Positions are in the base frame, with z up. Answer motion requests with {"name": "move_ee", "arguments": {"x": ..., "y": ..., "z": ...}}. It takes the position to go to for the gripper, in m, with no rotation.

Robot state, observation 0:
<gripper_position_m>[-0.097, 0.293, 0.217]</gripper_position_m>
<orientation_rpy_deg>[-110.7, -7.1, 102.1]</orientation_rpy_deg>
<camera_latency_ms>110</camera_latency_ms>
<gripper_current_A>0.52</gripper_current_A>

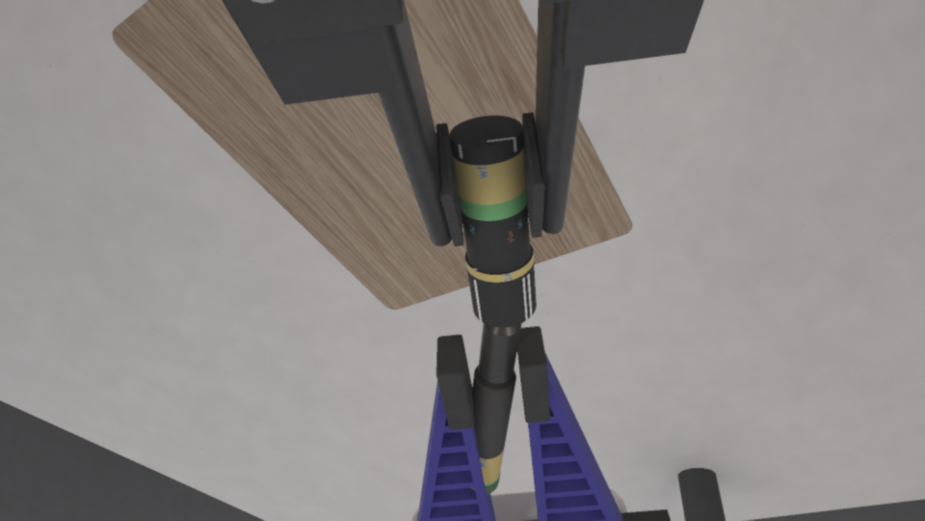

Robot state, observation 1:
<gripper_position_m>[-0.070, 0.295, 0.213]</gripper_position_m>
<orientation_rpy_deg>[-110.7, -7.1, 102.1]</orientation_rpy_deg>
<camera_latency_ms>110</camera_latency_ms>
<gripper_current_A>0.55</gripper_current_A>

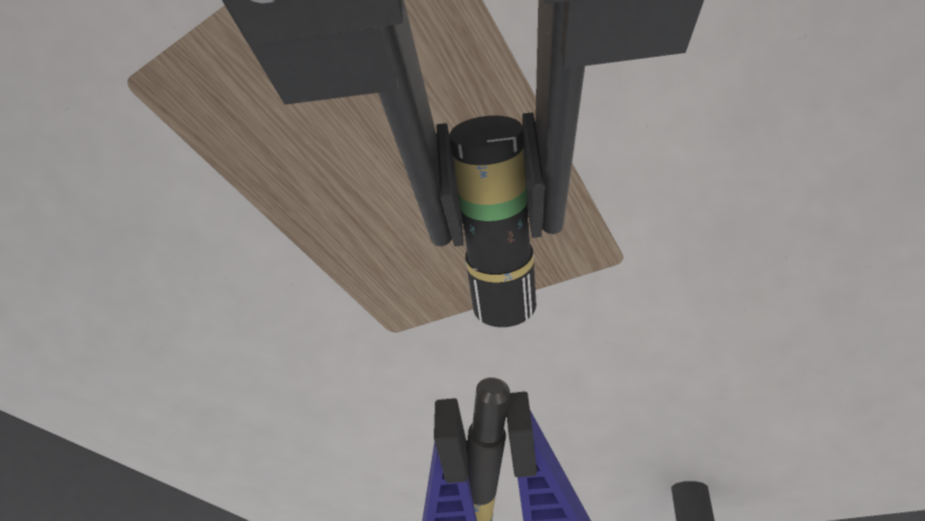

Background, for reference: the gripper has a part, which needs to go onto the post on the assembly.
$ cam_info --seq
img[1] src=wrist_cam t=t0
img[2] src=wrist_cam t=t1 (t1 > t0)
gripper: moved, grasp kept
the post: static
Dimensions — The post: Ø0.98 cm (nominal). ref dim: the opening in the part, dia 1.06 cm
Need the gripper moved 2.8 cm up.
{"name": "move_ee", "arguments": {"x": -0.070, "y": 0.295, "z": 0.241}}
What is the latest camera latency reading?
110 ms
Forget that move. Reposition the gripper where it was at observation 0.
{"name": "move_ee", "arguments": {"x": -0.097, "y": 0.293, "z": 0.217}}
